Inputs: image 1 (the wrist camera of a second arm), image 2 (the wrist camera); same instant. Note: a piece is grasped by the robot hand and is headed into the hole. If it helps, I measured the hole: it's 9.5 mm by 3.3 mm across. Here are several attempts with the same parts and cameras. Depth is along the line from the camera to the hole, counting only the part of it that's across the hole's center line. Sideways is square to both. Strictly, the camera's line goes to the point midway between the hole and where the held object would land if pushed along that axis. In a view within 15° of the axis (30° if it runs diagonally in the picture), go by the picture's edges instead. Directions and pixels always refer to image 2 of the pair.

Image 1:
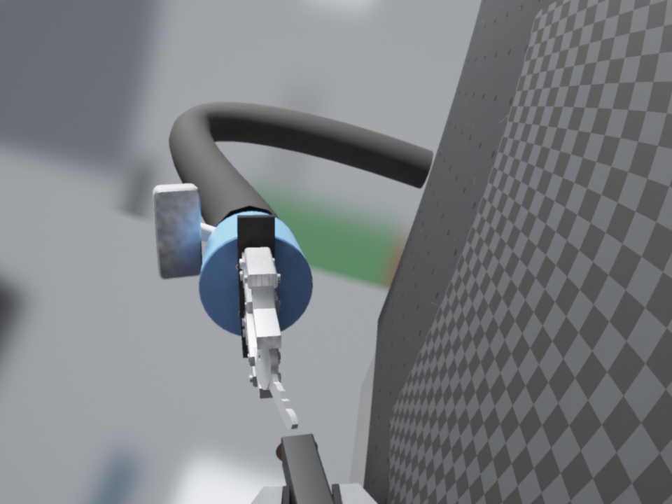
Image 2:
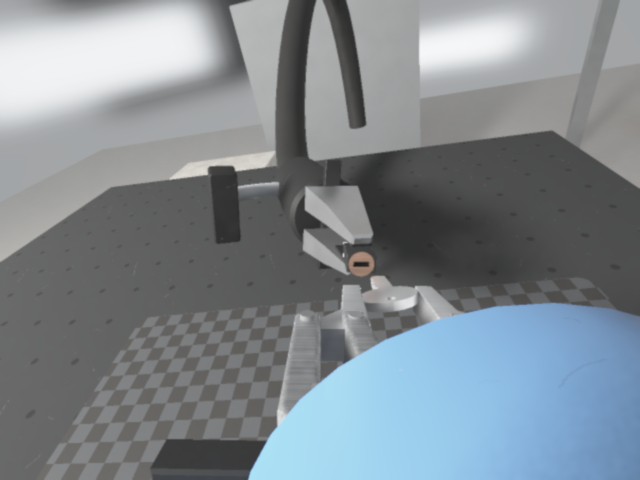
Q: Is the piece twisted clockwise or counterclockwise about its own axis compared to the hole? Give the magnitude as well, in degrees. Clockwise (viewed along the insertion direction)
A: 11 degrees counterclockwise

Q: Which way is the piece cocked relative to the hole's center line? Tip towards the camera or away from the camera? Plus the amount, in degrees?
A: 9 degrees away

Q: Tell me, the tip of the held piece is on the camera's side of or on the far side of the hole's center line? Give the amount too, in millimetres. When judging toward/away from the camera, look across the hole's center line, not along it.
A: 4 mm to the far side

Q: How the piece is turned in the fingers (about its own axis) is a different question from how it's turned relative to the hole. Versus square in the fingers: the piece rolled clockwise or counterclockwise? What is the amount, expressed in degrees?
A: 11 degrees counterclockwise

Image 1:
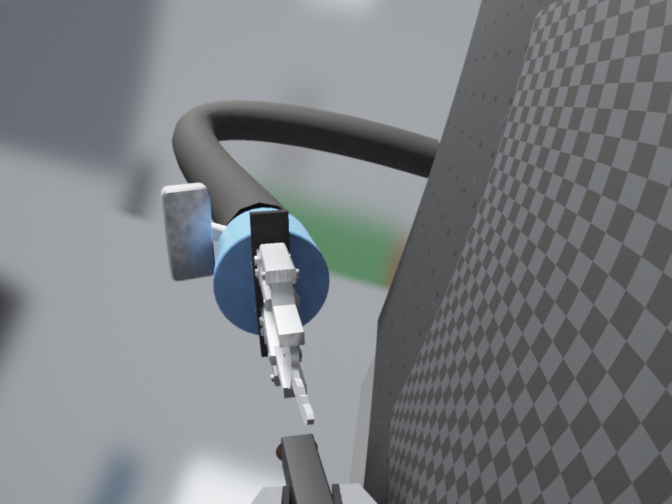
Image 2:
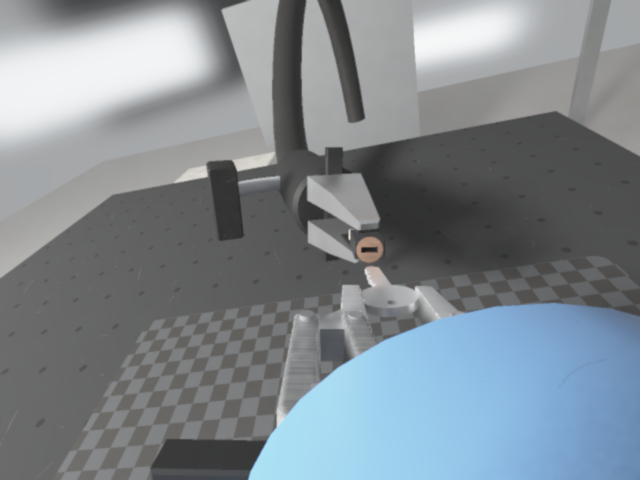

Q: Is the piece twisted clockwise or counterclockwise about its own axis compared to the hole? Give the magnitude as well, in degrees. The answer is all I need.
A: 3 degrees counterclockwise

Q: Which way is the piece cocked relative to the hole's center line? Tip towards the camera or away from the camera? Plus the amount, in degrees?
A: 0 degrees

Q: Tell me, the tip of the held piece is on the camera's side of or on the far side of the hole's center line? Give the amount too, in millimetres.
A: 6 mm to the far side

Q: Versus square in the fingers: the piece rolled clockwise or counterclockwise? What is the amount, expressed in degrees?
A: 6 degrees counterclockwise

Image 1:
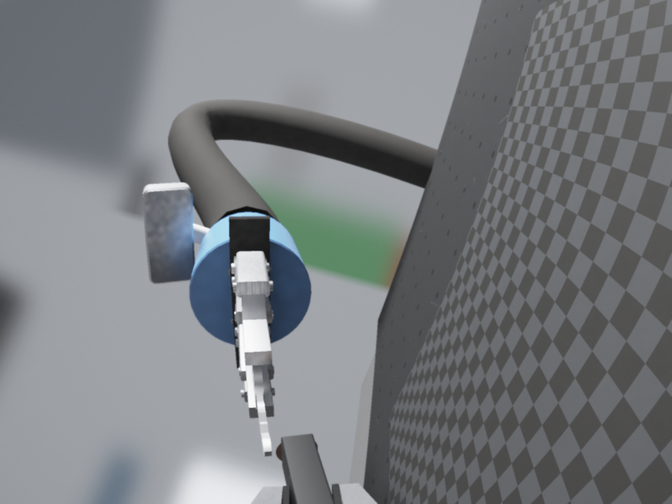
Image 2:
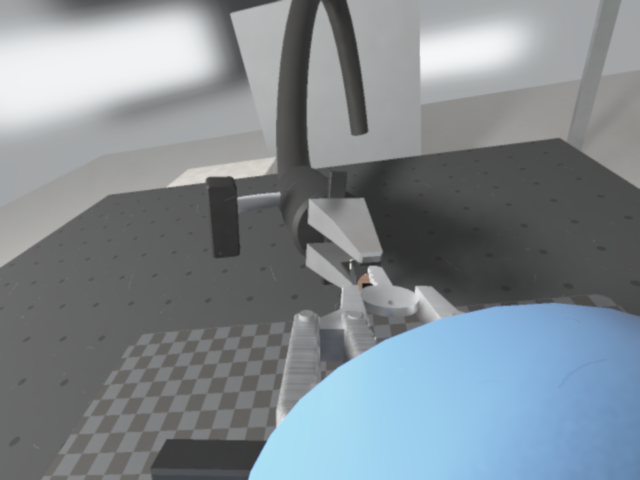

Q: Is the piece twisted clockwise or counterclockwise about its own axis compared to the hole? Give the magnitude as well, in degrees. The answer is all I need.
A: 0 degrees

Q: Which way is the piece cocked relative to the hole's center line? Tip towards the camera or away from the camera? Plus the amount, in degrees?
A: 0 degrees

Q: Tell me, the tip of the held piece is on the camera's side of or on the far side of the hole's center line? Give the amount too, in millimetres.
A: 9 mm to the camera's side

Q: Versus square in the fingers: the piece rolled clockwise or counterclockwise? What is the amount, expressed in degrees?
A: 0 degrees

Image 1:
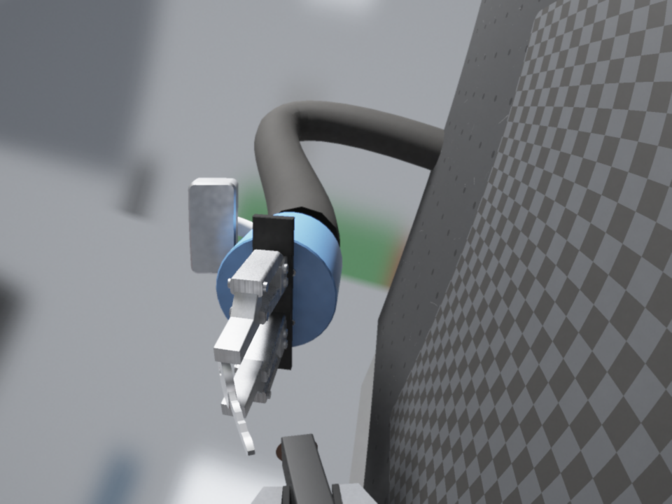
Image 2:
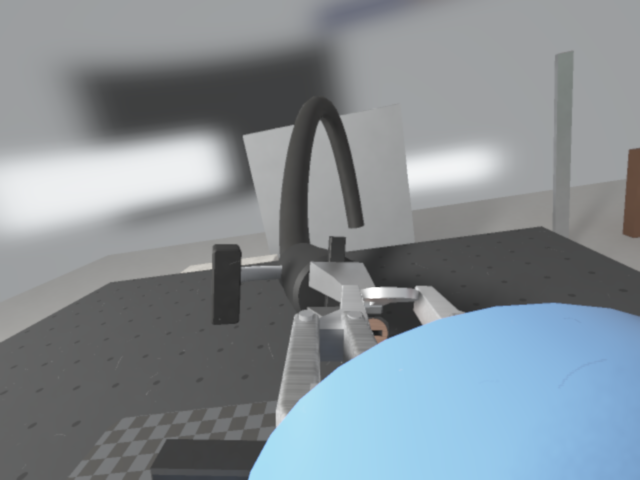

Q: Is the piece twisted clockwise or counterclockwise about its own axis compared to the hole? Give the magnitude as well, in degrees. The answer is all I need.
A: 0 degrees

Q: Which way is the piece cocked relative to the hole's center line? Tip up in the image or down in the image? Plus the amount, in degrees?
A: 10 degrees down

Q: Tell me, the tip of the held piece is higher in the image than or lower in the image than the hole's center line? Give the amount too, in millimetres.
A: 16 mm higher

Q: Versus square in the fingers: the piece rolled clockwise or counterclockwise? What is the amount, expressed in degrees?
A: 0 degrees
